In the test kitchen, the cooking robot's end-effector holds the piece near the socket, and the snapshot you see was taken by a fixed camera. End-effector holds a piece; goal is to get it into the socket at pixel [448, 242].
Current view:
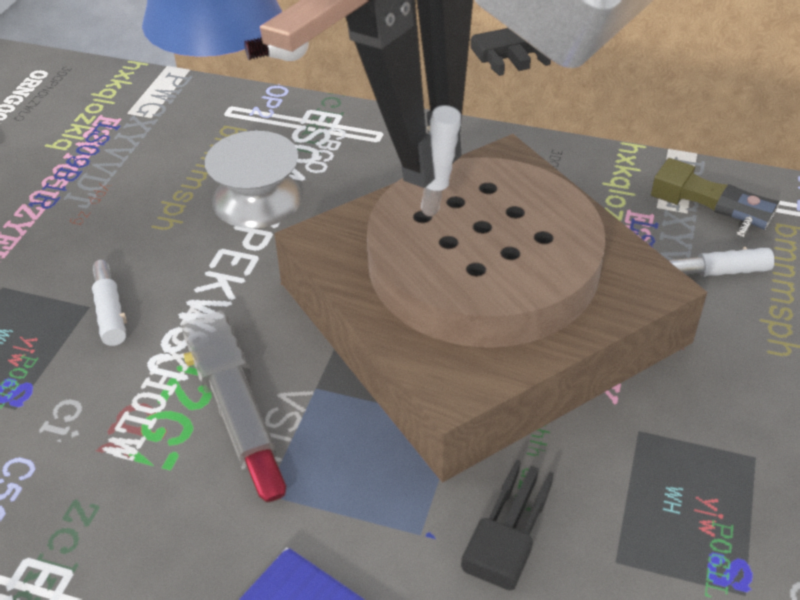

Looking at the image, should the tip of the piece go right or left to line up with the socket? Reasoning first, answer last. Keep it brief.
Leading end at (429, 211), socket at (448, 242)
Gap along the axis ≈ 17.3 mm
Pushed straight in, it lands at (429, 244)
Its miss has a component of 19.3 px left
Scale that way ≈ 2.49 px/mm
Offset = 19.3 / 2.49 = 7.8 mm
Answer: Right
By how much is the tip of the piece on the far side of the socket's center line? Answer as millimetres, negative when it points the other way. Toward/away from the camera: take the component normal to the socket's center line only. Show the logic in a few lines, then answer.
Leading end at (429, 211), socket at (448, 242)
Gap along the axis ≈ 17.3 mm
Pushed straight in, it lands at (429, 244)
Its miss has a component of 1.9 px closer to the camera
Scale that way ≈ 1.68 px/mm
Offset = 1.9 / 1.68 = 1.1 mm
Answer: -1.1
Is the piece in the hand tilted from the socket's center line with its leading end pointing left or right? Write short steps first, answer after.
Leading end at (429, 211)
30 mm back along its center line: (440, 153)
If it were straight, that would be at (430, 148)
The difference has a component of 9.9 px right
At about 2.73 px/mm, that's 9.9 / 2.73 = 3.6 mm
Its upper end leans asin(3.6 / 30) = 7° that way, so its leading end points left
Answer: Left
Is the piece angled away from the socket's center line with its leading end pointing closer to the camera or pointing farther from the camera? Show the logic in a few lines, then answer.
If it were straight, the piece would be seen about 50° from end-on
It's seen about 46° from end-on
Its upper end leans 50 - 46 = 4° closer to the camera, so its leading end points farther from the camera
Answer: Farther
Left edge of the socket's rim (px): (438, 242)
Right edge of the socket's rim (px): (458, 242)
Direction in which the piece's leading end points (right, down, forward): [-0.11, 0.64, 0.76]
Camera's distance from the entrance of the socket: 40.7 cm
